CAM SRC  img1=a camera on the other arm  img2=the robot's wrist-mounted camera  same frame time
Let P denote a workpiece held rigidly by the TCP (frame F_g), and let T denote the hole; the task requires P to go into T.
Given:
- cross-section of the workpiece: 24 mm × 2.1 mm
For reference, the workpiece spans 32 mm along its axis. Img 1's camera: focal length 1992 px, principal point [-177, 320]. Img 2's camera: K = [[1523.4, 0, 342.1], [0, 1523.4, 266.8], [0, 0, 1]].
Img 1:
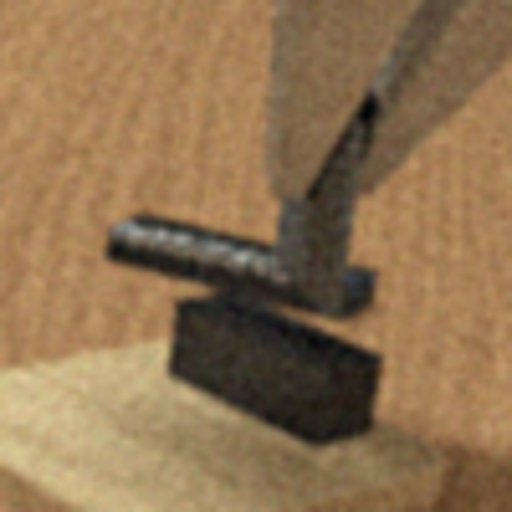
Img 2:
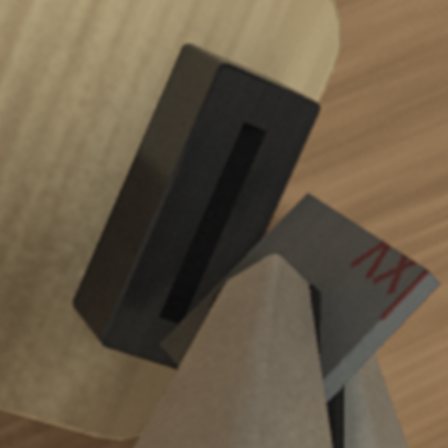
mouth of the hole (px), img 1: [276, 326]
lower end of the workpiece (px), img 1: [305, 291]
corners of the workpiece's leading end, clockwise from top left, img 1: [272, 268], [283, 268], [341, 316], [329, 316]
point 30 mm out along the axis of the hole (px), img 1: [300, 153]
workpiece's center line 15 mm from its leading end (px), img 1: [316, 205]
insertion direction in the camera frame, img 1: [-0.05, 0.94, 0.34]
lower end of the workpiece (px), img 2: [239, 273]
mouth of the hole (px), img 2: [212, 224]
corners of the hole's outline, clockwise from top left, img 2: [244, 121], [267, 131], [181, 325], [158, 317]
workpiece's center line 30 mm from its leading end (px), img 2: [341, 360]
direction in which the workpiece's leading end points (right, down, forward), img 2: [-0.39, -0.28, 0.88]
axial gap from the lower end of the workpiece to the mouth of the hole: 6.9 mm
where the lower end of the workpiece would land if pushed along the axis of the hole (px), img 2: [219, 255]
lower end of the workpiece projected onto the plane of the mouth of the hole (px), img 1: [300, 330]
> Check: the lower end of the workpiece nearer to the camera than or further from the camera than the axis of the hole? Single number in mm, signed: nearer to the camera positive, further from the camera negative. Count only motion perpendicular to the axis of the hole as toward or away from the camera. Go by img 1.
0.3
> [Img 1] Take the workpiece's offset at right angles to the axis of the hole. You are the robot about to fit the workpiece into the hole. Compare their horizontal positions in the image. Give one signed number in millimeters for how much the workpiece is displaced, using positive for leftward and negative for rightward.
-4.0 mm
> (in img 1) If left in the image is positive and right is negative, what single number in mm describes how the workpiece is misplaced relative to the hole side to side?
-4.0 mm
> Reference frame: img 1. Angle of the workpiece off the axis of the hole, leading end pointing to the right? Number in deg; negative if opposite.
1
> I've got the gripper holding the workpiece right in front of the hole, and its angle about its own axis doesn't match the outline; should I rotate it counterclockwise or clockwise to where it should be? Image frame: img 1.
Rotate it 23° counterclockwise.
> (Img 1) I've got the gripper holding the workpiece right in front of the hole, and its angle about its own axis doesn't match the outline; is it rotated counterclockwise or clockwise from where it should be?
It's rotated 23° clockwise from where it should be.
